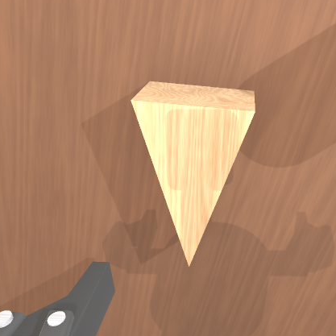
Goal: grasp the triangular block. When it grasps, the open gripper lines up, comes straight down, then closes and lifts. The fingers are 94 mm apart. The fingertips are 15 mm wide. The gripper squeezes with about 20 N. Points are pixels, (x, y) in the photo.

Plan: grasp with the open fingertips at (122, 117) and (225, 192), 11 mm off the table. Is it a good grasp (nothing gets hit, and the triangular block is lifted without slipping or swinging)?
Yes
